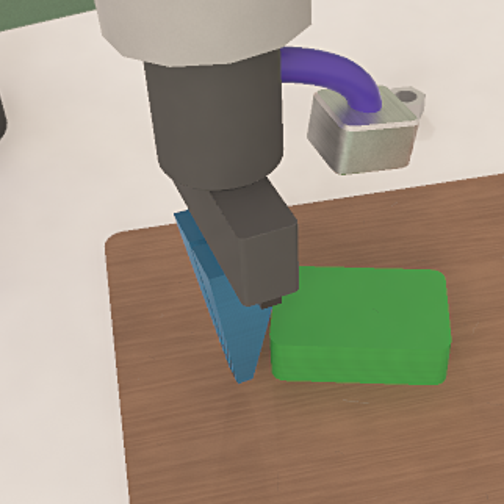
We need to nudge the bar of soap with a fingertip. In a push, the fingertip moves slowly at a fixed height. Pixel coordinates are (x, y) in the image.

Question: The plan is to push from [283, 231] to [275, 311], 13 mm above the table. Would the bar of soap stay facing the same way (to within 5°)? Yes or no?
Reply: No
